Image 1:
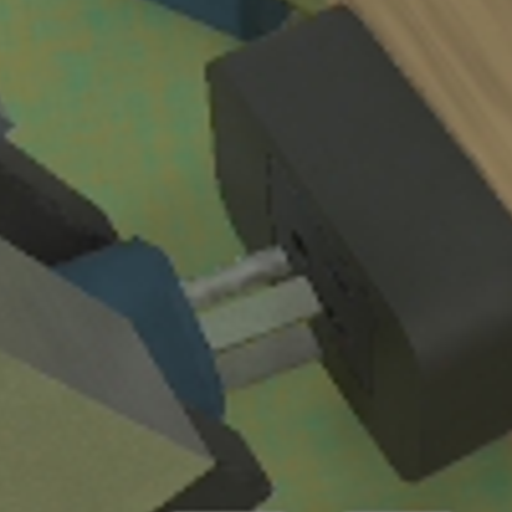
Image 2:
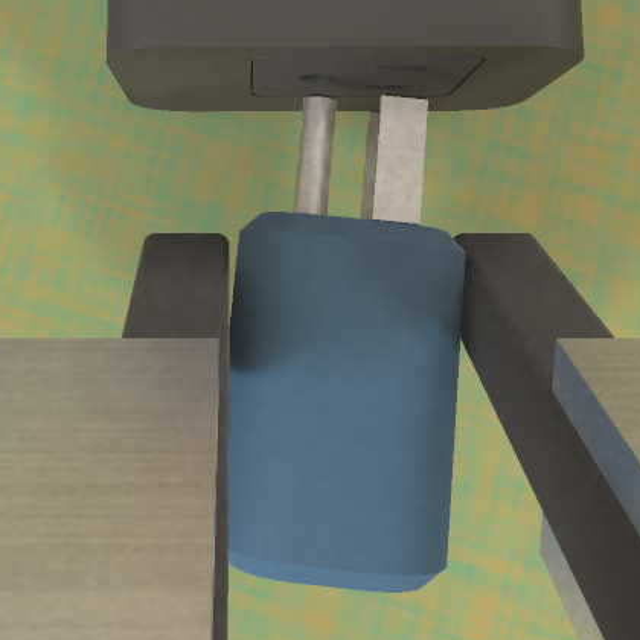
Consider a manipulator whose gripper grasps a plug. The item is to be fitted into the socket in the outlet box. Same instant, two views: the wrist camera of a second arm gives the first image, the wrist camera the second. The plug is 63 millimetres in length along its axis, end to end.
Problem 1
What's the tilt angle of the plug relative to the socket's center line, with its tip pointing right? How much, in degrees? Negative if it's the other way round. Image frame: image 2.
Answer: 6
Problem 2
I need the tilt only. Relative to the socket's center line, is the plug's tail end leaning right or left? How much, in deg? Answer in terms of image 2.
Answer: left, 6°
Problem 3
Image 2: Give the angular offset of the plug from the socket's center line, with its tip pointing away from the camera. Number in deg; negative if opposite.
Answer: 1
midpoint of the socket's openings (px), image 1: (320, 277)
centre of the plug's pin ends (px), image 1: (302, 288)
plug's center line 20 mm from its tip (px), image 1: (176, 336)
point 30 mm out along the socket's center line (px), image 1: (140, 366)
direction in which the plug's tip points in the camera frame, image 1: [0.90, -0.33, 0.27]
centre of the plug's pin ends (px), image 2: (361, 100)
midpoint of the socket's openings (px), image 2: (359, 78)
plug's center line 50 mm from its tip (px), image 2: (331, 465)
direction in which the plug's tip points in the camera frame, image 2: [0.10, -0.98, 0.19]
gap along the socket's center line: 3 mm
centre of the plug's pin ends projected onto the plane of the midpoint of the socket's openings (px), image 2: (360, 78)
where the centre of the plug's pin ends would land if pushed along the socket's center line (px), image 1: (321, 279)
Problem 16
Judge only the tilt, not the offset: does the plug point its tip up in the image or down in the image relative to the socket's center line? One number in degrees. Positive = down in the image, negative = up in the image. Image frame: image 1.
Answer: 5
